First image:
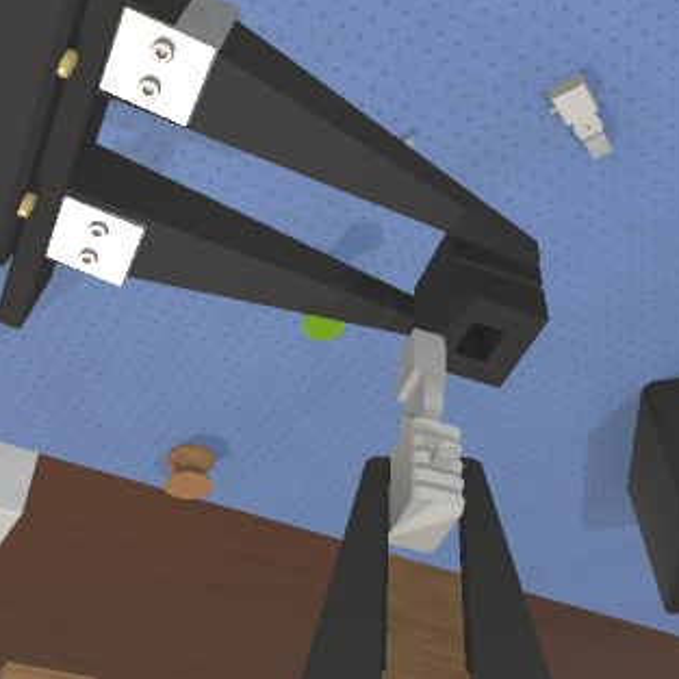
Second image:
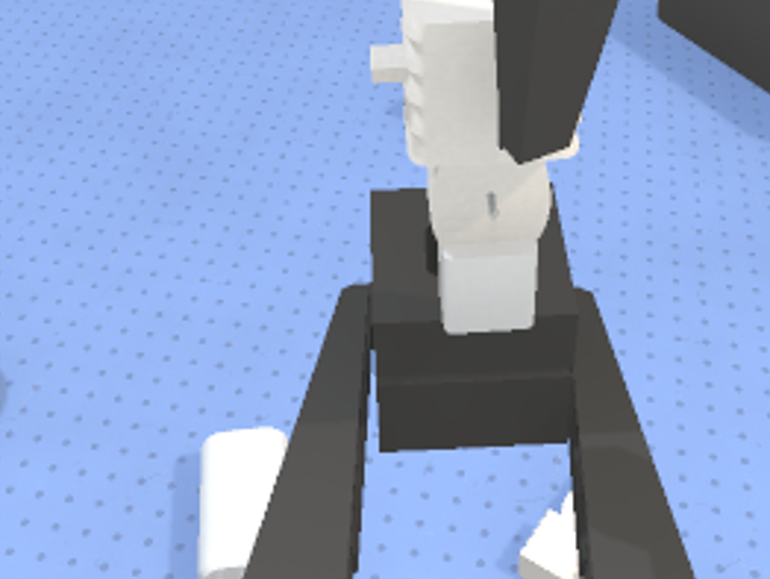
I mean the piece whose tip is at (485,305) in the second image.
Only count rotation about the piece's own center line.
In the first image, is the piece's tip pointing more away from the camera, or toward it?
Away
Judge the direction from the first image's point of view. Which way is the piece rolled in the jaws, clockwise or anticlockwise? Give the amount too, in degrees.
22° clockwise
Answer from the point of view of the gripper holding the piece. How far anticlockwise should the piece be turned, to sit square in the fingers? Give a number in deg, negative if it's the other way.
22
